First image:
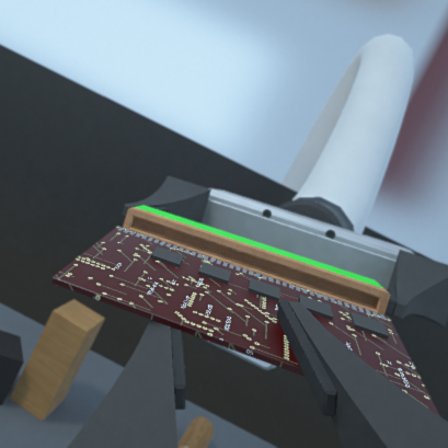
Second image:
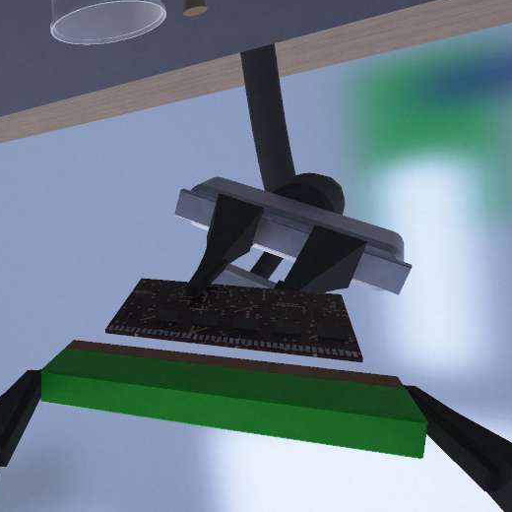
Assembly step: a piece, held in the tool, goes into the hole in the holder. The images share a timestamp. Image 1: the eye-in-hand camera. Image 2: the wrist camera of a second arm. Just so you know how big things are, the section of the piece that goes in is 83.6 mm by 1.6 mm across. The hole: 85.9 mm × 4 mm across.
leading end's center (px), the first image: (245, 271)
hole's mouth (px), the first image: (248, 261)
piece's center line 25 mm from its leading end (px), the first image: (239, 300)
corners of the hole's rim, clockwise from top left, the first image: (133, 216), (379, 298), (376, 310), (130, 227)
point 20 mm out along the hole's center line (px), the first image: (246, 270)
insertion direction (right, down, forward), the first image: [0.23, 0.05, 0.97]
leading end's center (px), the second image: (225, 345)
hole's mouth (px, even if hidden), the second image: (221, 371)
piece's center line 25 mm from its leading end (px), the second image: (231, 313)
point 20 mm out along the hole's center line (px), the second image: (226, 347)
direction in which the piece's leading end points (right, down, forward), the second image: [-0.27, 0.29, -0.92]
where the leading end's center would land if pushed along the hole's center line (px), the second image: (220, 371)
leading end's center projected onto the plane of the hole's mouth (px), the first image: (247, 260)
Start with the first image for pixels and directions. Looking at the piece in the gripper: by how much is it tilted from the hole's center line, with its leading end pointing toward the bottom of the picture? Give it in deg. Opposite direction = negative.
-8
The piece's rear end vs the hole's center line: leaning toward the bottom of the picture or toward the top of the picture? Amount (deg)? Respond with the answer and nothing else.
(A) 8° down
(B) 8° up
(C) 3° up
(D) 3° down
A
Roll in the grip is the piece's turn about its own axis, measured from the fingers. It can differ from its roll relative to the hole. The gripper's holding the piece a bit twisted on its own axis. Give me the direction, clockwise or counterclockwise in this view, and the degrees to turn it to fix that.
Counterclockwise, 14°
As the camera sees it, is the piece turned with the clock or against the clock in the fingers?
with
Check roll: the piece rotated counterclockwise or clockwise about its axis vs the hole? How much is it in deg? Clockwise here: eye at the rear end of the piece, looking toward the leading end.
0°
